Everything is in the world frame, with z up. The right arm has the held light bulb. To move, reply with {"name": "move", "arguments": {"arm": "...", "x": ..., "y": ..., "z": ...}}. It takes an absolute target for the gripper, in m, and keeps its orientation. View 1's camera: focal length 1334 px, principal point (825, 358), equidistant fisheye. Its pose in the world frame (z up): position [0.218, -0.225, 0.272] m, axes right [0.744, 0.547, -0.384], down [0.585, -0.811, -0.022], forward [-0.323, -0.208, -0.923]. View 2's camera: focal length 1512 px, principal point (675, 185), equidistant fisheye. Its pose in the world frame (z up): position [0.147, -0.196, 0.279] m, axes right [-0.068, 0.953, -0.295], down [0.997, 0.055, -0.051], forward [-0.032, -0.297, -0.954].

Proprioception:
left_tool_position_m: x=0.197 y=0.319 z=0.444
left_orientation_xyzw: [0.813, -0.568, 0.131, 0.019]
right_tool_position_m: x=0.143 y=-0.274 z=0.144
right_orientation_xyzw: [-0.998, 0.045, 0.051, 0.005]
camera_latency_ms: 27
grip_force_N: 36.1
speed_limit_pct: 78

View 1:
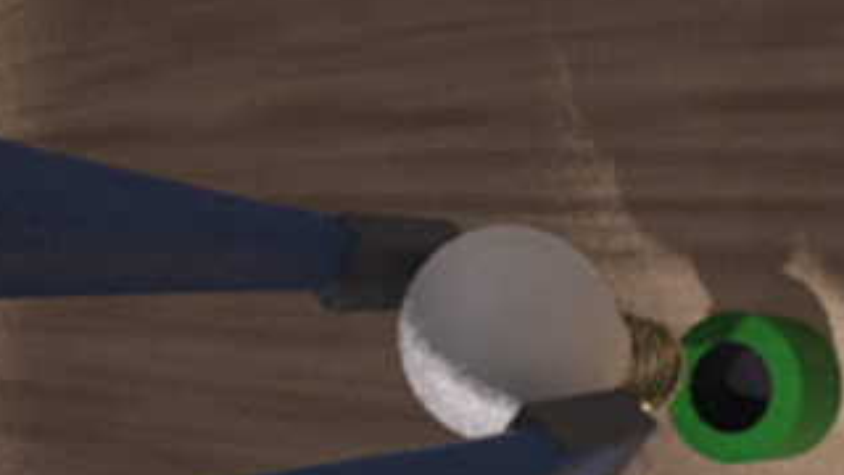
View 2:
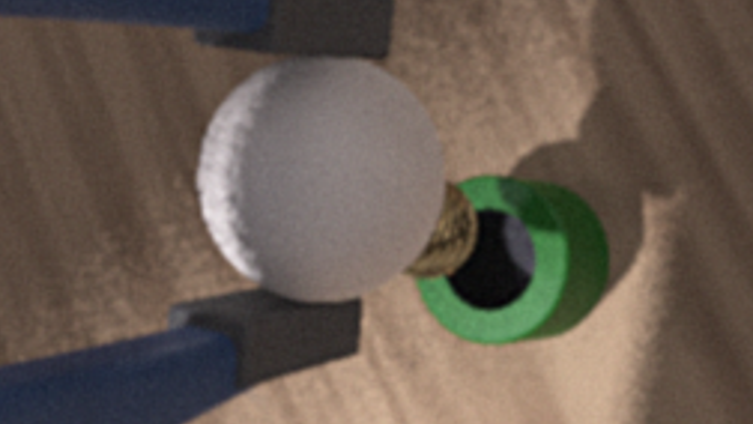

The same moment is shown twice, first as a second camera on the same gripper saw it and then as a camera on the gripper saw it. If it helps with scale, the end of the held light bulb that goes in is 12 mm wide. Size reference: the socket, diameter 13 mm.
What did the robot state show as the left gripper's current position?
x=0.197 y=0.319 z=0.444

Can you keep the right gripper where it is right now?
{"name": "move", "arguments": {"arm": "right", "x": 0.143, "y": -0.274, "z": 0.144}}
